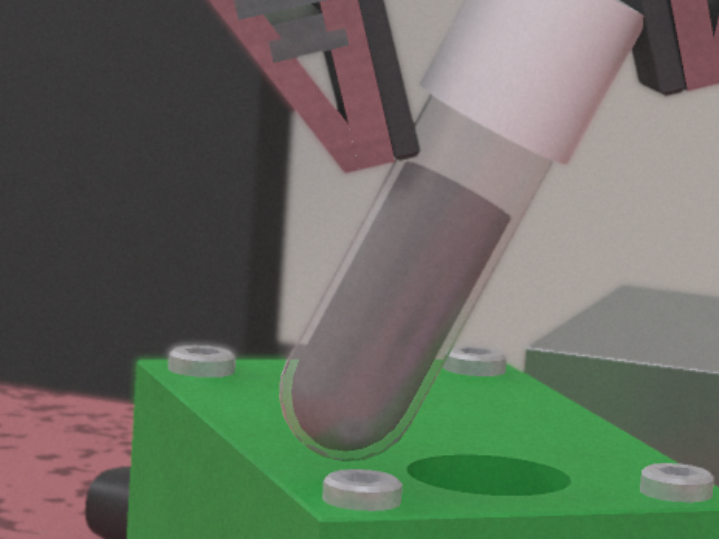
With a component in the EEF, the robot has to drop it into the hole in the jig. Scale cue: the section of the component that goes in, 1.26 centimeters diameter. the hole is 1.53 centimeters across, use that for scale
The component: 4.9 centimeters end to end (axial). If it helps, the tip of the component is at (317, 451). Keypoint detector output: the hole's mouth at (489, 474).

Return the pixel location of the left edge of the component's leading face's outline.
(305, 444)

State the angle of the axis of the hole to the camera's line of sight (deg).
76

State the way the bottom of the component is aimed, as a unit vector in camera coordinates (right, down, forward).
[-0.48, 0.87, 0.11]

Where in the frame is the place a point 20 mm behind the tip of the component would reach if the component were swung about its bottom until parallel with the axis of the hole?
(332, 233)

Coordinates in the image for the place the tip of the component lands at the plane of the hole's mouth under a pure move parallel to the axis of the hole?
(316, 473)

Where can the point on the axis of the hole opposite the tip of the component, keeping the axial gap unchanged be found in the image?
(490, 453)

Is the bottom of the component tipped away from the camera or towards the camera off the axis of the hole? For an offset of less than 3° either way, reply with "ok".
ok

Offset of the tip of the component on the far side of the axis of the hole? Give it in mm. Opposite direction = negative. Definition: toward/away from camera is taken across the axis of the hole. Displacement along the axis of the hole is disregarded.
-3.8

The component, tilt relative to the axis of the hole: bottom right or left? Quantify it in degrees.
24° left

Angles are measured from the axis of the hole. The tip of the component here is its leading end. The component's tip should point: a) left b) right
b
